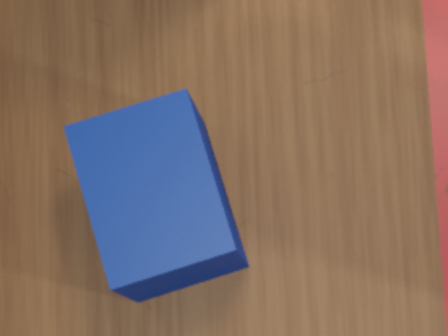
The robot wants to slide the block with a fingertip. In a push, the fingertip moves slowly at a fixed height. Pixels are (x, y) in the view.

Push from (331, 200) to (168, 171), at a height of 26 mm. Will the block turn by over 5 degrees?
Yes
